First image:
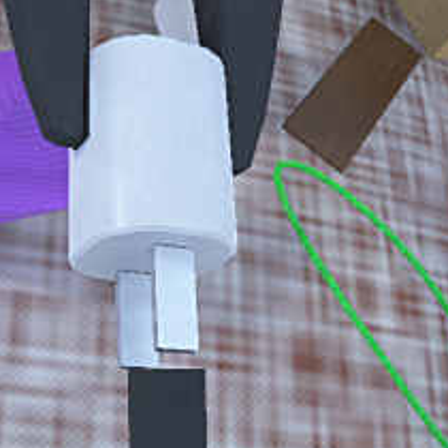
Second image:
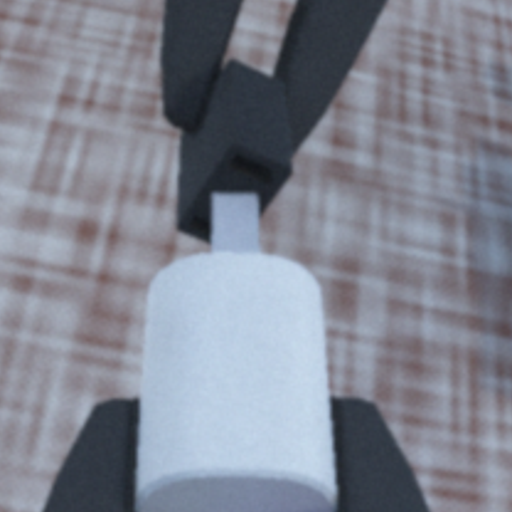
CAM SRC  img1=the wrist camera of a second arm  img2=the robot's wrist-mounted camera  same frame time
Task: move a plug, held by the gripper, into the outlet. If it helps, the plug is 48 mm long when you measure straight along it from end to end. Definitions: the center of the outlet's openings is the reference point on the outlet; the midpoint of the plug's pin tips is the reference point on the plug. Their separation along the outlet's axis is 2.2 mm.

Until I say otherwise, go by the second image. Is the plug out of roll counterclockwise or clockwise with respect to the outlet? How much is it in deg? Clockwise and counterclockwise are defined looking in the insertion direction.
Counterclockwise, 27°
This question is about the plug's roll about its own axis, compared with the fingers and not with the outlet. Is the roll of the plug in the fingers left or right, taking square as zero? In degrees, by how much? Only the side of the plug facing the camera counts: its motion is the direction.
Right, 3°
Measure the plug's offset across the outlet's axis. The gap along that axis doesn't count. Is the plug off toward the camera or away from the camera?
away from the camera
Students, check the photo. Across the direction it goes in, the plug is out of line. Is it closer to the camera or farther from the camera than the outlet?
Farther
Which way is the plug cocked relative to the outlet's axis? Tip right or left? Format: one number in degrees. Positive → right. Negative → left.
1
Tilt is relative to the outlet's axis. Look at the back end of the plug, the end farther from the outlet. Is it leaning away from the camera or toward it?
Away
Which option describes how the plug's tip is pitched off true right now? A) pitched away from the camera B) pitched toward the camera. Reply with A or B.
B
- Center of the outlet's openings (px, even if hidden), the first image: x=167, y=375
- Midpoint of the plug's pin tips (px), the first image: x=156, y=361
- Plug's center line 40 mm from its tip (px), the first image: x=147, y=116
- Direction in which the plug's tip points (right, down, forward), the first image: [0.05, 0.98, -0.18]
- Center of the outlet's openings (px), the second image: x=233, y=200
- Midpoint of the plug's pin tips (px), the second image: x=233, y=227
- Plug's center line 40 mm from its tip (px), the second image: x=234, y=466
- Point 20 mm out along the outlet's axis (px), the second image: x=236, y=296
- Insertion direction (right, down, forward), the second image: [-0.05, -0.69, 0.73]
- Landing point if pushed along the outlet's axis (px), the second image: x=232, y=217
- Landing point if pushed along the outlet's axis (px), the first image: x=156, y=377
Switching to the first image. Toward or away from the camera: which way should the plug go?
Toward the camera
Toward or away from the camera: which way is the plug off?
Away from the camera
